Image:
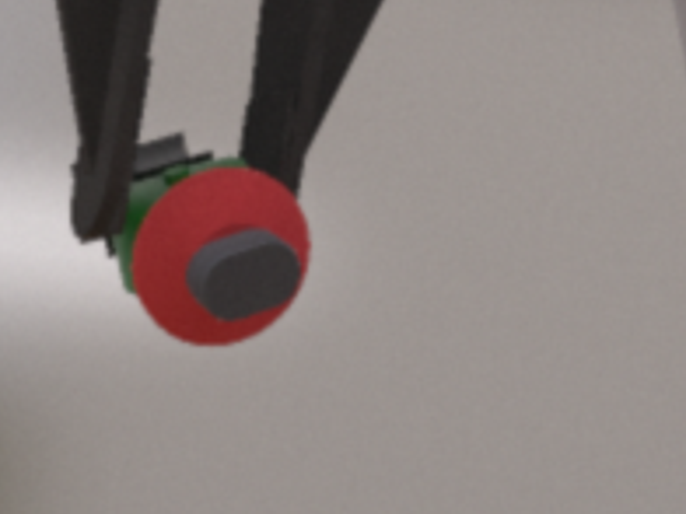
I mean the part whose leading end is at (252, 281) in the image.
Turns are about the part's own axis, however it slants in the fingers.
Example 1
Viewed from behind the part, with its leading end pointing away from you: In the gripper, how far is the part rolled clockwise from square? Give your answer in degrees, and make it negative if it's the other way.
26
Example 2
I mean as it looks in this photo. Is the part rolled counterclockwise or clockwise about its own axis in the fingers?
Counterclockwise
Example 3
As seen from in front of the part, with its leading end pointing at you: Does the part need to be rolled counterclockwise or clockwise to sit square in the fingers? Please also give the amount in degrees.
Clockwise, 26°
